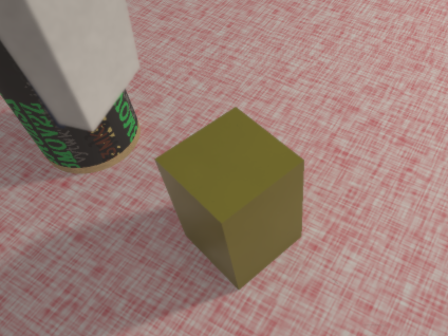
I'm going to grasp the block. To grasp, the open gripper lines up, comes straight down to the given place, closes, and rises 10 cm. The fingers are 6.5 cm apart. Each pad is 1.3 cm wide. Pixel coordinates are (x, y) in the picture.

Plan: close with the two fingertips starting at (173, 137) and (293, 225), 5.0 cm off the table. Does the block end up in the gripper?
Yes.
